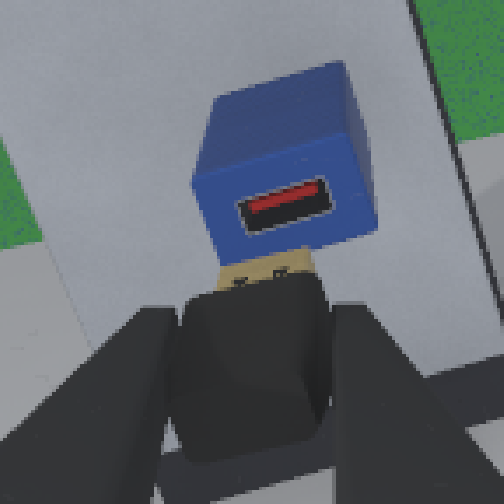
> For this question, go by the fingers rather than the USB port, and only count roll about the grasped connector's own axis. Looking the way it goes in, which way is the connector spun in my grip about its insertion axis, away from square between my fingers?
Counterclockwise
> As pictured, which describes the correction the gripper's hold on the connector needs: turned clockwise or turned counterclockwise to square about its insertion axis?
It needs to be turned clockwise.
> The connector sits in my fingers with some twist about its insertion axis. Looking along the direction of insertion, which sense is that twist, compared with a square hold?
Counterclockwise
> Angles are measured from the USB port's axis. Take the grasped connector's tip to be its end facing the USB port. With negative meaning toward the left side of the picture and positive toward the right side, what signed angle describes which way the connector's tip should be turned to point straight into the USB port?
-2°
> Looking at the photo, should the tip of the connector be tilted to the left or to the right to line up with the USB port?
To the left.
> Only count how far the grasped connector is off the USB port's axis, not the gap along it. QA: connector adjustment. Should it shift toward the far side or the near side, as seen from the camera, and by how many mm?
Near side, 4.4 mm
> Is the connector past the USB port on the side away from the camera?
Yes
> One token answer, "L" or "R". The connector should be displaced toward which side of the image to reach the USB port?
R
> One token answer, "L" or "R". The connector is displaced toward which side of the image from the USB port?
L
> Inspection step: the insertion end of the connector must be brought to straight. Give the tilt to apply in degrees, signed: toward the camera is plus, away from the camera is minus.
-3°
